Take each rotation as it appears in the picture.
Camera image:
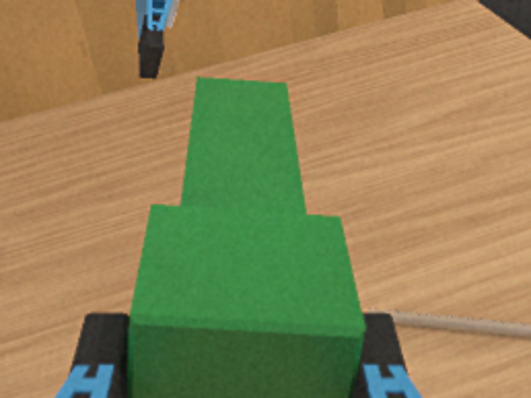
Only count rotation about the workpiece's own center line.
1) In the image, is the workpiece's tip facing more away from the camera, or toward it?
away
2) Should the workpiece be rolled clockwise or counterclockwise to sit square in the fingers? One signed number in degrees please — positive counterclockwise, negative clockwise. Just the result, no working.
+4.5
